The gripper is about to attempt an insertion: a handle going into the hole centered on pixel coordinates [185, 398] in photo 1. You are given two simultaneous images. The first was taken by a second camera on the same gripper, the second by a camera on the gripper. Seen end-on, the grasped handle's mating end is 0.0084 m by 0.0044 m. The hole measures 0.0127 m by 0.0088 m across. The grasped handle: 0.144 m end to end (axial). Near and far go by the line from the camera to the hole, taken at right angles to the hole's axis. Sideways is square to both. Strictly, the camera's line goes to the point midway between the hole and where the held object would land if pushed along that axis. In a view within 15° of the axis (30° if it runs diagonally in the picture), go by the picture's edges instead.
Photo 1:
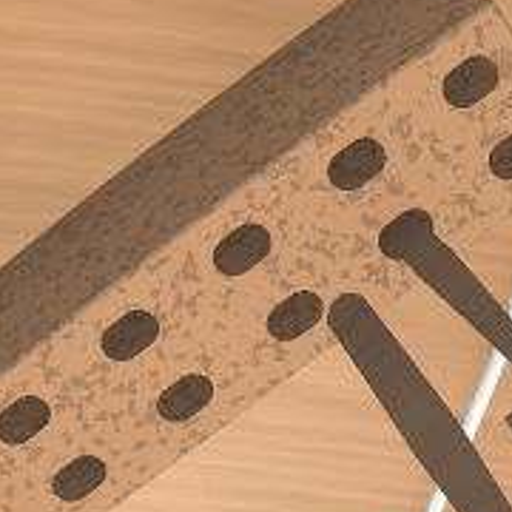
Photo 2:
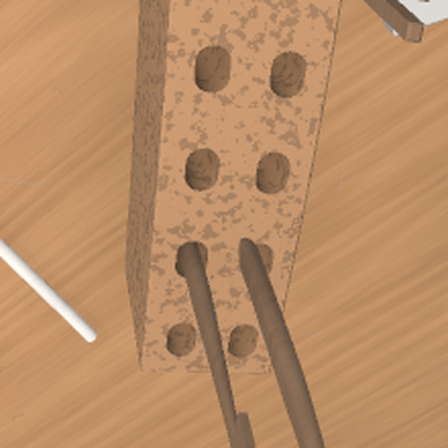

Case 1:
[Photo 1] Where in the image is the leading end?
[340, 303]
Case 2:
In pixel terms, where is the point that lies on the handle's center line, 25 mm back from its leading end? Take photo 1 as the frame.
[380, 359]
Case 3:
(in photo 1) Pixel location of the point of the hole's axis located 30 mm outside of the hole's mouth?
[212, 468]
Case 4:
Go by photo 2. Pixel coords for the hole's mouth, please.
[212, 69]
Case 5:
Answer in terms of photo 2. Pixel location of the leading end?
[244, 246]
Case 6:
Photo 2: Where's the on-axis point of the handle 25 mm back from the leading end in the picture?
[266, 306]
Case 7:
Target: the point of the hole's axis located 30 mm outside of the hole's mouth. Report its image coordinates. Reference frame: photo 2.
[237, 119]
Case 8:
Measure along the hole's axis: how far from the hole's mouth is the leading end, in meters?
0.0225 m
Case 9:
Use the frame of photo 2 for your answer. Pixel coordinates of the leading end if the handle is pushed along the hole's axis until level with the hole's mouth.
[228, 200]
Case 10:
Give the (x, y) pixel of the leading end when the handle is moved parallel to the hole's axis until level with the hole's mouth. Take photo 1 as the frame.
[308, 262]
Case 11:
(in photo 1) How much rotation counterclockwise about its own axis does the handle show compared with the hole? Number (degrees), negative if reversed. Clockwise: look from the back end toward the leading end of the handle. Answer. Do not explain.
7
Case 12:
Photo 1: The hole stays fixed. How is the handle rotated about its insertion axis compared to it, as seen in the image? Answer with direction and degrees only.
counterclockwise 7 degrees
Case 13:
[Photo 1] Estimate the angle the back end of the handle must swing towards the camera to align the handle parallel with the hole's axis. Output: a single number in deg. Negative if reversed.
0
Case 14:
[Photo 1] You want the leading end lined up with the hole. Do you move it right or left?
Left
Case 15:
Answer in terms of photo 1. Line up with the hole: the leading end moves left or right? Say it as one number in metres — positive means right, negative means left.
-0.0356
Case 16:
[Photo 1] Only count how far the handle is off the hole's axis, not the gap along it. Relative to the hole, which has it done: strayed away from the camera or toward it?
toward
